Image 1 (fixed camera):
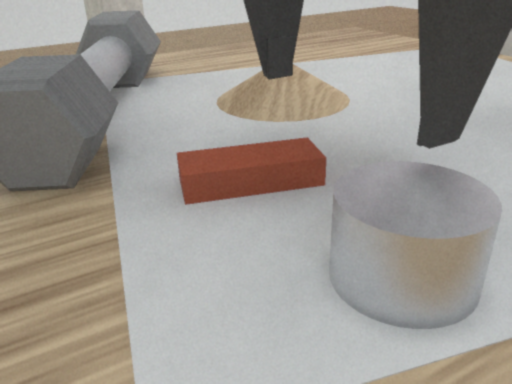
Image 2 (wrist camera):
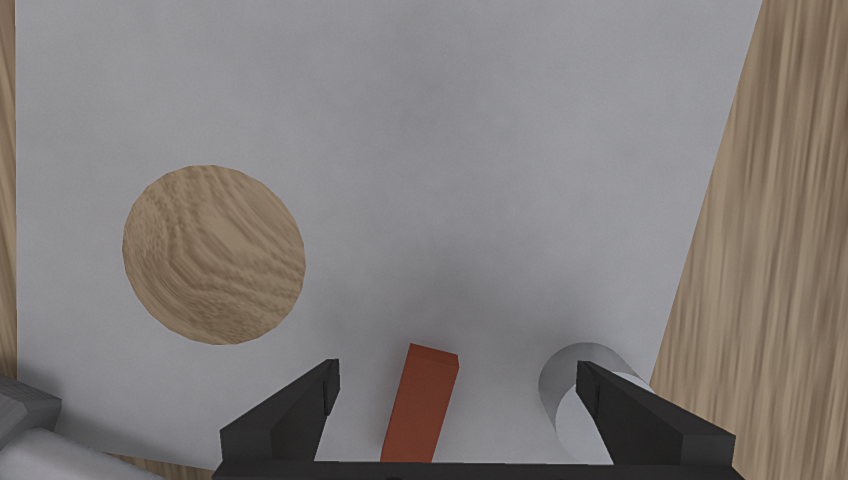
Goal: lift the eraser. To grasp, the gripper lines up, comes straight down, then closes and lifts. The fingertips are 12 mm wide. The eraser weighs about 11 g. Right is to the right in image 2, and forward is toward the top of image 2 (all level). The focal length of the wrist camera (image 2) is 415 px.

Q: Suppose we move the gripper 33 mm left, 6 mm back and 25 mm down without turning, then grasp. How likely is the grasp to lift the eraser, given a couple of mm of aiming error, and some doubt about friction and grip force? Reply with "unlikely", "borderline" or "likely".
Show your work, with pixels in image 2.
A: Open fingertips: [277, 356] and [478, 357]
Their height above the table: 6 mm
Way in: clear.
The fingers overlap it by 6 mm from their tips.
Width at the pads: 22 mm
Once gripped, the pads press on it about 5° from head-on.
Weight: about 11 g
Center of mass: [418, 410], 24 mm horizontally from the middle of where it's gripped
The pads can hold that.
Answer: likely

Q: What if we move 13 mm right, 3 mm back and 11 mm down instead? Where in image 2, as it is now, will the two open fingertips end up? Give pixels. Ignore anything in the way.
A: [379, 368] and [600, 370]
